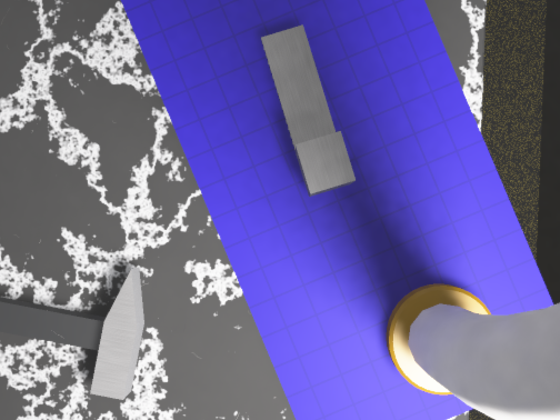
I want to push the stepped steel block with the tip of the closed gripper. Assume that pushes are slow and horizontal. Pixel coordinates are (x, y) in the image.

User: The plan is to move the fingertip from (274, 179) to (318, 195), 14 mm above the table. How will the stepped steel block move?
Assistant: It slides, and turns counterclockwise by about 20° (seen from above).
